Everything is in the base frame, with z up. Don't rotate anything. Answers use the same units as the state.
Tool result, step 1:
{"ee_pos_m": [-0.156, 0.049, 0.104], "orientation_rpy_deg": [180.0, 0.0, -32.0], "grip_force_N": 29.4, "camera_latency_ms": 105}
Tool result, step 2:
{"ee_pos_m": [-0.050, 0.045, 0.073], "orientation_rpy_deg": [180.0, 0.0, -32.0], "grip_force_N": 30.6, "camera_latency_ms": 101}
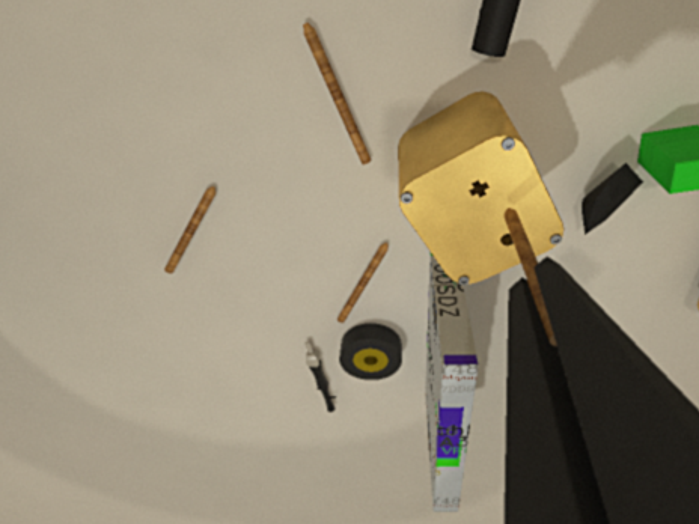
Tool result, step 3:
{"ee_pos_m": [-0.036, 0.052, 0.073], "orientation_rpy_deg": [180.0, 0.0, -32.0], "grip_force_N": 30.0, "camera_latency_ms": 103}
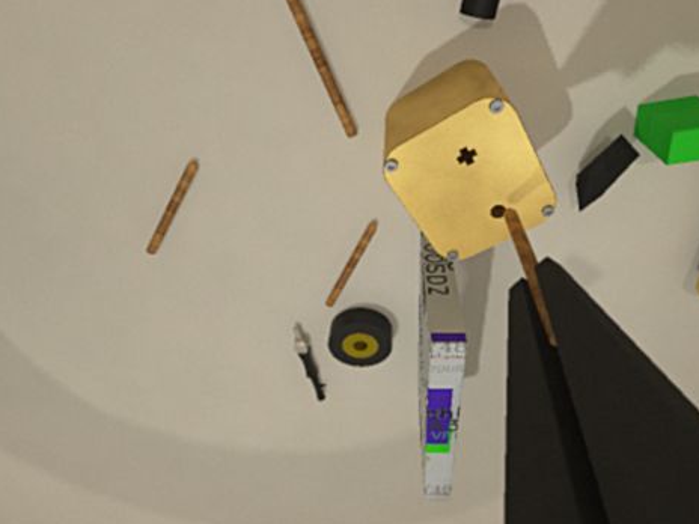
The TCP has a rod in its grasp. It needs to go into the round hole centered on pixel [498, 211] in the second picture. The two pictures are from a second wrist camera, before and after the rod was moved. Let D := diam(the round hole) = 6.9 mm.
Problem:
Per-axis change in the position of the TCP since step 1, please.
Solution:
[0.120, 0.003, -0.031]
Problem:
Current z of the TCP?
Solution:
0.073 m
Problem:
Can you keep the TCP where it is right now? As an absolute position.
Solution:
[-0.036, 0.052, 0.073]
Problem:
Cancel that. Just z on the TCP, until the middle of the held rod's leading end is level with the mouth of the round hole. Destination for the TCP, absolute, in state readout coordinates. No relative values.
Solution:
[-0.036, 0.052, 0.068]
